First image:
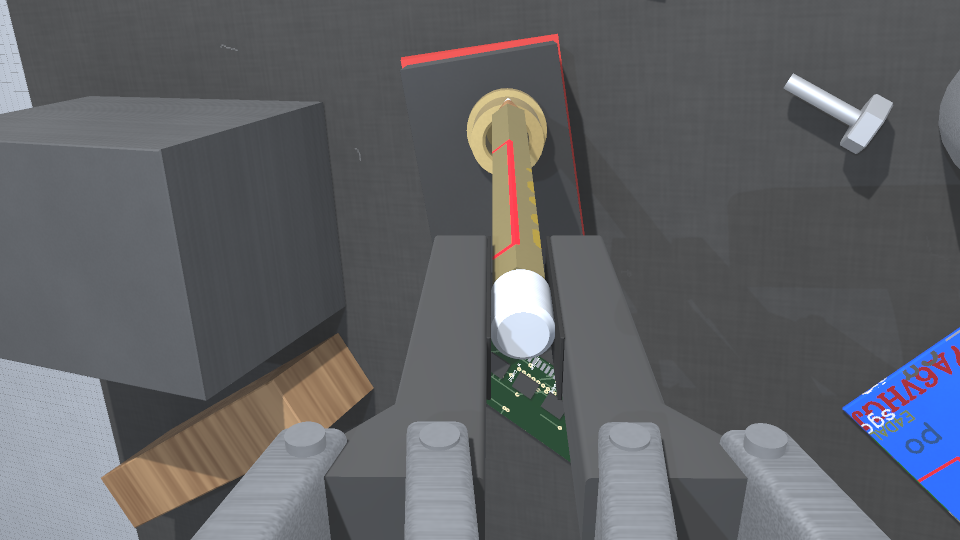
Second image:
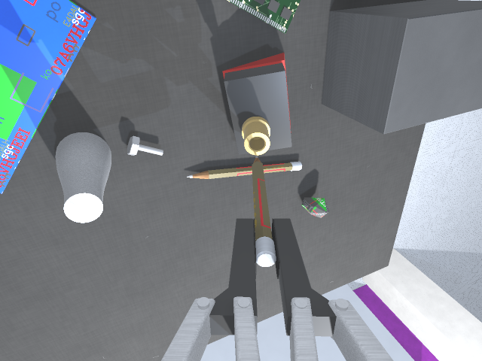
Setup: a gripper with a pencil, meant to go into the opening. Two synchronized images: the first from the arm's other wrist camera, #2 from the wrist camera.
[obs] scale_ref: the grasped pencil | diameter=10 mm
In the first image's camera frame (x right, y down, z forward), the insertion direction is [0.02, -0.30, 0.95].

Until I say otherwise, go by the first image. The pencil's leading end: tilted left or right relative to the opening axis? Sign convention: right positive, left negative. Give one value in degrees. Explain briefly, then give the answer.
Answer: Leading end at [508, 99]
50 mm back along its center line: [511, 156]
If it were straight, that would be at [509, 123]
The difference has a component of 2.2 px right
At about 4.24 px/mm, that's 2.2 / 4.24 = 0.5 mm
Its tail end leans asin(0.5 / 50) = 1° that way, so its leading end points left
Final answer: -1

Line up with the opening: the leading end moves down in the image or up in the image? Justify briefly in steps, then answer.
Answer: Leading end at [508, 99], opening at [507, 141]
Gap along the axis ≈ 0.2 mm
Pushed straight in, it lands at [508, 99]
Its miss has a component of 41.4 px up in the image
Scale that way ≈ 3.44 px/mm
Offset = 41.4 / 3.44 = 12.0 mm
Final answer: down

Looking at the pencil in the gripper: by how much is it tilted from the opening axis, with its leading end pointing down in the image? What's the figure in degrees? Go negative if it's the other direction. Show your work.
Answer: Leading end at [508, 99]
50 mm back along its center line: [511, 156]
If it were straight, that would be at [509, 123]
The difference has a component of 33.7 px down in the image
At about 4.24 px/mm, that's 33.7 / 4.24 = 7.9 mm
Its tail end leans asin(7.9 / 50) = 9° that way, so its leading end points up in the image
Final answer: -9
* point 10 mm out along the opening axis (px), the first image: [507, 146]
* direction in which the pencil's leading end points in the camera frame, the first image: [0.01, -0.45, 0.89]
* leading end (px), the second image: [256, 156]
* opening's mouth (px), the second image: [257, 144]
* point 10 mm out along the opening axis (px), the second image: [257, 150]
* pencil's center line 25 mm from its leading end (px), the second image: [257, 168]
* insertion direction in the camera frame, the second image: [0.01, -0.58, 0.81]
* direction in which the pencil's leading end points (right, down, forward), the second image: [0.02, -0.44, 0.90]
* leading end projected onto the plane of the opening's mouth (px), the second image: [256, 156]
